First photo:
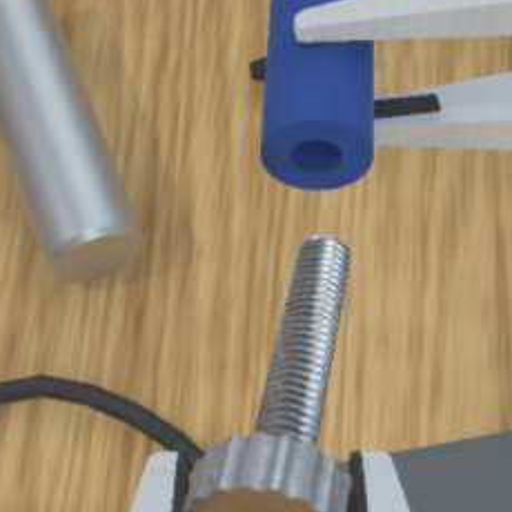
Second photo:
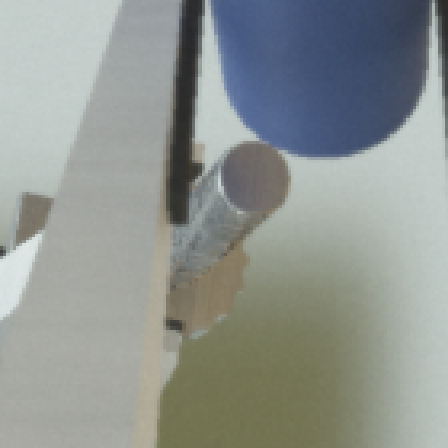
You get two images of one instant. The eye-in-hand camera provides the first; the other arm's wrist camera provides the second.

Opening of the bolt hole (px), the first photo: (316, 156)
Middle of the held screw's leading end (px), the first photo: (324, 254)
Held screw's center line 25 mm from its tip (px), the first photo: (304, 348)
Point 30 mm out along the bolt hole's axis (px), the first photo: (312, 282)
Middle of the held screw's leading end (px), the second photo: (254, 177)
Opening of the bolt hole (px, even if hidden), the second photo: (324, 61)
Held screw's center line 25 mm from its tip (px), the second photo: (213, 218)
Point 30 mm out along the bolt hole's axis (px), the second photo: (329, 167)
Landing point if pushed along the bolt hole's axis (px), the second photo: (238, 72)
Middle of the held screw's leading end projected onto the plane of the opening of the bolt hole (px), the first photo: (328, 126)
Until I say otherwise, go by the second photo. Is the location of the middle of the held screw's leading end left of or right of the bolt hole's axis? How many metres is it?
0.0097 m left
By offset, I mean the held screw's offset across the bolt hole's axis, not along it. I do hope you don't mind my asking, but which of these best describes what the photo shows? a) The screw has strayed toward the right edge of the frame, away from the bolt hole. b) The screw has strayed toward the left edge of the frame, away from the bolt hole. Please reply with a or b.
b
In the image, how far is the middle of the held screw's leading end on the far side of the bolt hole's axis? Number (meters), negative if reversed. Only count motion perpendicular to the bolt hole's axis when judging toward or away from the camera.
-0.0002
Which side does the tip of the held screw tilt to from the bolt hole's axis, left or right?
Right
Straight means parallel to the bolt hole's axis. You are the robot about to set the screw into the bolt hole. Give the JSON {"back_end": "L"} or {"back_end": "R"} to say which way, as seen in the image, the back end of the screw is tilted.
{"back_end": "L"}
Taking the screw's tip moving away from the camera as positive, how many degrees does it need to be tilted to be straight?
11°
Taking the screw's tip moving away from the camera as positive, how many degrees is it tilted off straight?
-11°
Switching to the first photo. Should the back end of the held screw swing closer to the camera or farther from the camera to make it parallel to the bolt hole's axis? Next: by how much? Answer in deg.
18° farther
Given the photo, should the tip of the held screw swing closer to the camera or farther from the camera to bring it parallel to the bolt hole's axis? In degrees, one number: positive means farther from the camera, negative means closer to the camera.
-18
